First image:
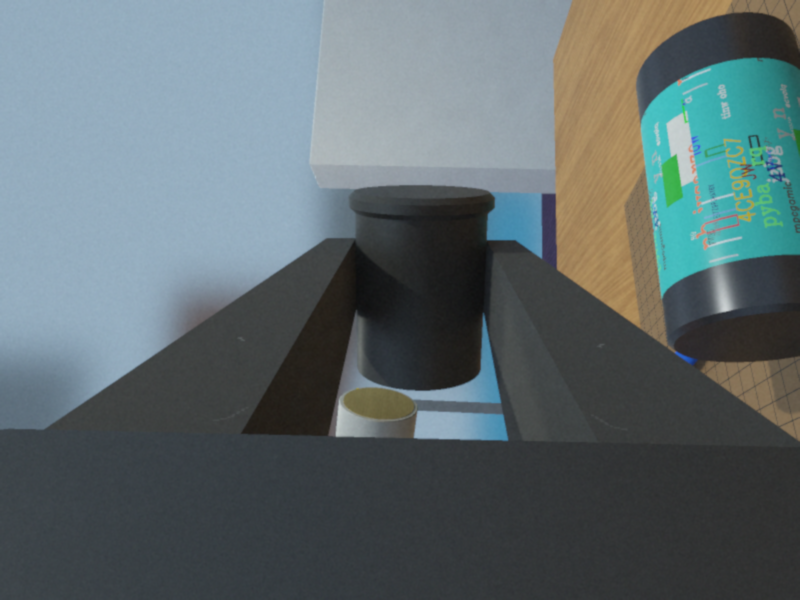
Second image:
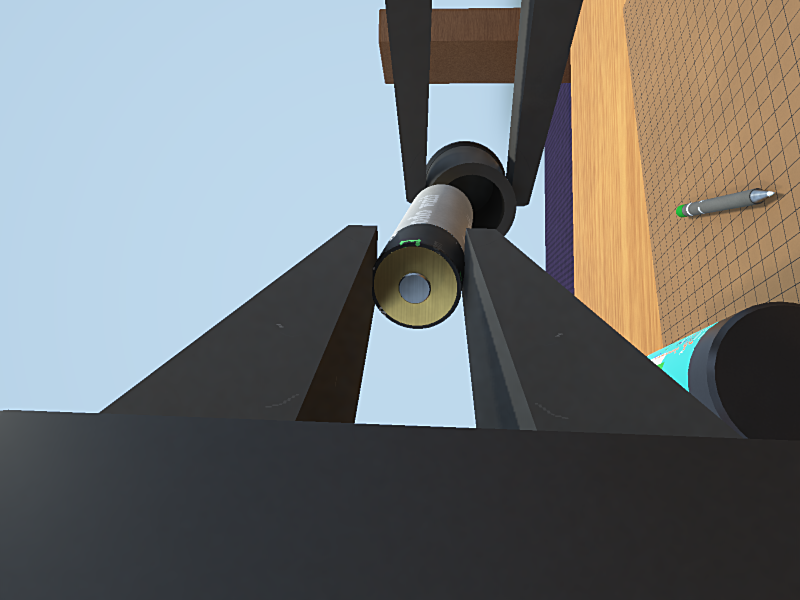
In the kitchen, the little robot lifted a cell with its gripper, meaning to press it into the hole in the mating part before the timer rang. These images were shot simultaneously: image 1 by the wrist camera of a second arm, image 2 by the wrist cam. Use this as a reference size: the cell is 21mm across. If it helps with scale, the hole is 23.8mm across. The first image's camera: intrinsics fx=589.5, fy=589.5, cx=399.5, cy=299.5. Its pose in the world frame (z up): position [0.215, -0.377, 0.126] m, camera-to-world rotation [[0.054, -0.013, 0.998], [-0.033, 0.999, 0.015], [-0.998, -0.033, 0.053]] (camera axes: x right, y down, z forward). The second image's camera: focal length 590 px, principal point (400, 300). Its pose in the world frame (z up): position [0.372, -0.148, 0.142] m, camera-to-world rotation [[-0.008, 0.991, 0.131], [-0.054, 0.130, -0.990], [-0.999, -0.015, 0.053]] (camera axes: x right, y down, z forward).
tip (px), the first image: (378, 402)
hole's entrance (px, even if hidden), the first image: (418, 364)
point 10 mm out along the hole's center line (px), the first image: (418, 400)
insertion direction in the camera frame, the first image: [0.01, -0.96, -0.28]
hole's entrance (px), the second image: (470, 208)
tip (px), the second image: (441, 215)
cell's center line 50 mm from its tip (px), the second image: (424, 260)
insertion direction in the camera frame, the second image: [0.04, -0.39, 0.92]
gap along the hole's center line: 11 mm
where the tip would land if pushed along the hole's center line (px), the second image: (440, 207)
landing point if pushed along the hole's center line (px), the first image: (378, 364)

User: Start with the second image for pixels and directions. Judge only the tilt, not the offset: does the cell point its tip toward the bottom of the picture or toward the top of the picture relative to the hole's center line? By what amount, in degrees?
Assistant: down, 1.2 degrees

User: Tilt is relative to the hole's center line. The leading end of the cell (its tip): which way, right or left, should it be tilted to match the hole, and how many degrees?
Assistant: Left, 6.2°

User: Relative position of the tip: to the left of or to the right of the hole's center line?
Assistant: left

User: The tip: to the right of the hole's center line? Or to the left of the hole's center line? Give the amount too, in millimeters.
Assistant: left, 10 mm

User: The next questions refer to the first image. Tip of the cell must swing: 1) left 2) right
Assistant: 1

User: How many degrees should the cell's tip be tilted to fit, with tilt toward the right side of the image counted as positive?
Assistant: -6.2°
